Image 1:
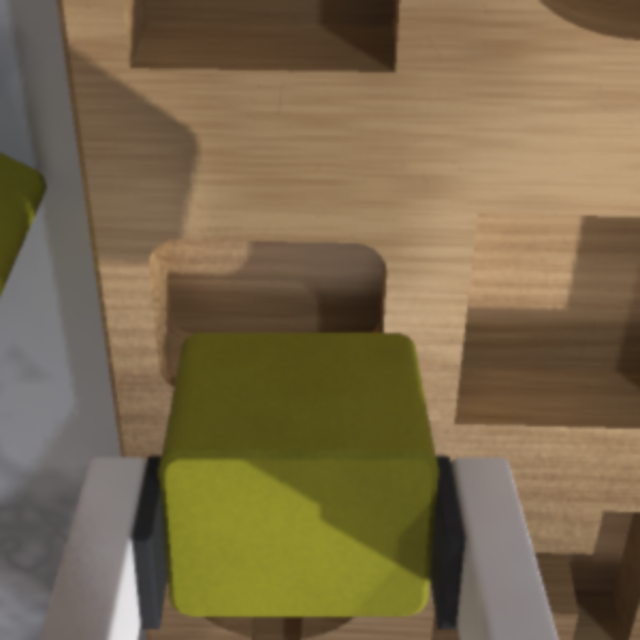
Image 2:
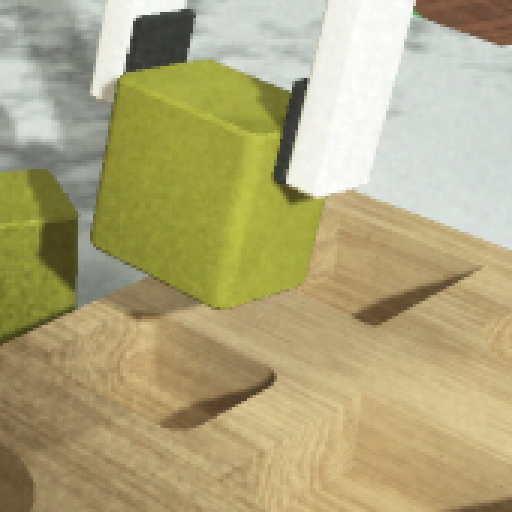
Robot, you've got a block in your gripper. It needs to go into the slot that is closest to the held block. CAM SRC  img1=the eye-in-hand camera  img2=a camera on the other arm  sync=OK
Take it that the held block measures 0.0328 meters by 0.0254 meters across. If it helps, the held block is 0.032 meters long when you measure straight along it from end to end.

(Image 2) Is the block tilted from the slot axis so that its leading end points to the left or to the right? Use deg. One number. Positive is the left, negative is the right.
7

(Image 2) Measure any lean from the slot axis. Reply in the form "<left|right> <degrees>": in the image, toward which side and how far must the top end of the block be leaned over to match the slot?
left 7

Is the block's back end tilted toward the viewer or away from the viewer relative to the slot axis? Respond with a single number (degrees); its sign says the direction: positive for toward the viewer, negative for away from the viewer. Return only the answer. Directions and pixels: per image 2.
-5

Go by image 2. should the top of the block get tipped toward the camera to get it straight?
yes

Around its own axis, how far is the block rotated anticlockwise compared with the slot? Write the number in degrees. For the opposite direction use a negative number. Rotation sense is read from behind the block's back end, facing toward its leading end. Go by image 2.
0

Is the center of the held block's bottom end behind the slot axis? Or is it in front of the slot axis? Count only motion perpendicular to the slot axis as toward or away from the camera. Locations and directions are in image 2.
In front

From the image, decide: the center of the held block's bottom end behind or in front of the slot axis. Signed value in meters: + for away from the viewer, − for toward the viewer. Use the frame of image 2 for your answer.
-0.0029

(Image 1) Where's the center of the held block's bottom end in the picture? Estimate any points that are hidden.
(298,408)

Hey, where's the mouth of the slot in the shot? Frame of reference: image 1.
(268,322)

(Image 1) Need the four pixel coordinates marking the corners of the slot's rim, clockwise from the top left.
(145,238), (388,243), (379,397), (161,392)

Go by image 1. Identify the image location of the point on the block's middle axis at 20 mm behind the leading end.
(298,487)

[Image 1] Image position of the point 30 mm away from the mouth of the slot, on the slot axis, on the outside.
(254,442)

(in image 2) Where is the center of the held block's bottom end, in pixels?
(195,263)

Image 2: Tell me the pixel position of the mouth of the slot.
(159,367)

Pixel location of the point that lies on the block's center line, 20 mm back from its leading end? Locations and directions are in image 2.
(217,159)

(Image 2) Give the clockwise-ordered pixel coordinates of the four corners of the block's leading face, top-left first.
(87,243), (175,220), (305,284), (218,312)

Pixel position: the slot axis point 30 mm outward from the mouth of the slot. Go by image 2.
(167,223)

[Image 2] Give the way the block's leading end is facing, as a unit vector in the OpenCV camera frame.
[-0.11, 0.86, 0.49]

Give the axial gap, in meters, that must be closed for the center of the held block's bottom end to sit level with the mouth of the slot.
0.0237 m

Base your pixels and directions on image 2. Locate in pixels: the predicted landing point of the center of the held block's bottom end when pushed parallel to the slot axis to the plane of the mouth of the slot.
(188,376)

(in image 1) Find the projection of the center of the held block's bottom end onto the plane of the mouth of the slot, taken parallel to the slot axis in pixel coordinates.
(305,316)

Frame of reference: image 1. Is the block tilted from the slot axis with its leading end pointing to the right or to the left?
Left
